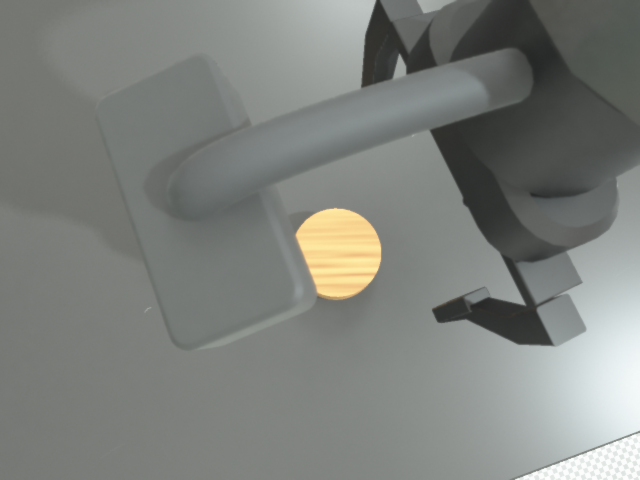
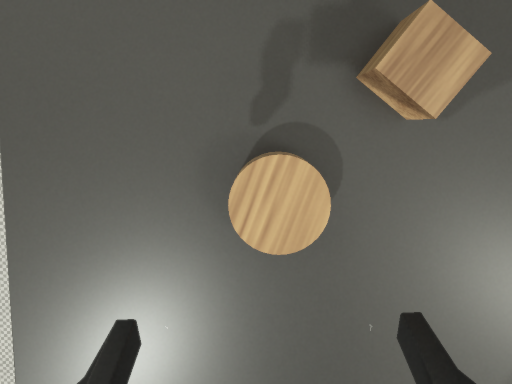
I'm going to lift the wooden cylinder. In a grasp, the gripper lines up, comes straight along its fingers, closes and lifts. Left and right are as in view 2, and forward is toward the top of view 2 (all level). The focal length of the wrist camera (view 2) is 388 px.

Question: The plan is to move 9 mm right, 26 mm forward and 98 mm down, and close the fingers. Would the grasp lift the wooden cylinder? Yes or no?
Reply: Yes

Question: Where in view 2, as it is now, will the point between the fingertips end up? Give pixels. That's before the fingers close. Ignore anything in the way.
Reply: [280, 206]
